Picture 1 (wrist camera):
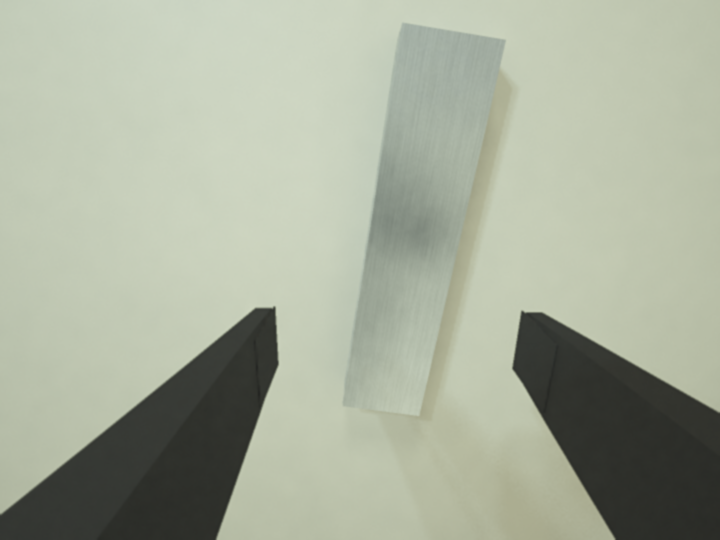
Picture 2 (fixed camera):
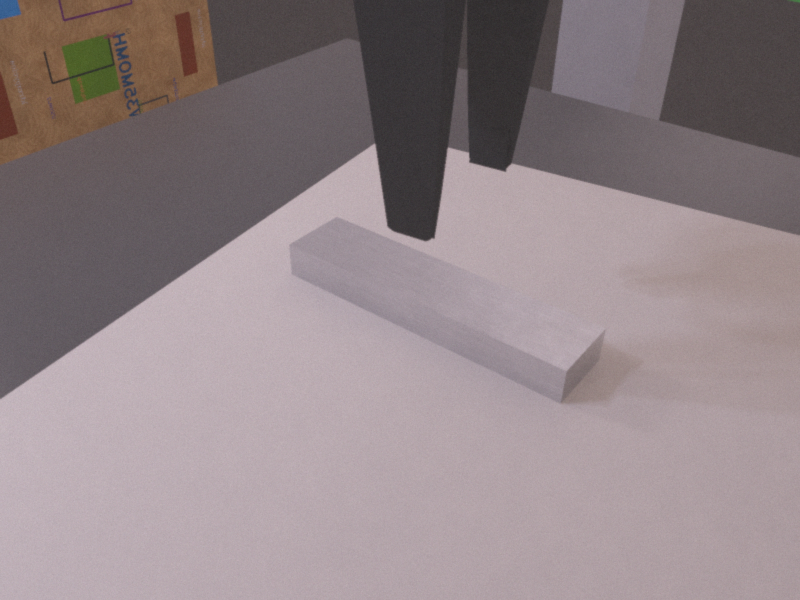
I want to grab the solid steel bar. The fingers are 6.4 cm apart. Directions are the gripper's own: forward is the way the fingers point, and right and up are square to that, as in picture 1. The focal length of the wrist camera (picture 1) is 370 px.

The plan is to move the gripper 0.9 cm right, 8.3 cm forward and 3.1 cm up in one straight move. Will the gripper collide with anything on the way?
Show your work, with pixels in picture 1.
Path of the gripper's tip: [396, 338] to [403, 192]
Height above the table: 7.0 cm to -1.4 cm
After 7.6 cm, a finger hits the table at [328, 184].
Answer: Yes.

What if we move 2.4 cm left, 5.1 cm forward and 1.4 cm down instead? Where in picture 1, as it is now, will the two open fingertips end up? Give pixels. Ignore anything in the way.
[249, 307] and [404, 310]

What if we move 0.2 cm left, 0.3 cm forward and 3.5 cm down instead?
[279, 434] and [489, 438]

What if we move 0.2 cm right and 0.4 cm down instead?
[286, 348] and [522, 352]

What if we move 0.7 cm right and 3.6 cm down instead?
[306, 444] and [521, 448]

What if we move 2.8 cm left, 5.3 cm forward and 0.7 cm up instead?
[234, 256] and [394, 259]

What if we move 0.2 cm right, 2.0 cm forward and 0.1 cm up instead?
[298, 304] and [498, 307]
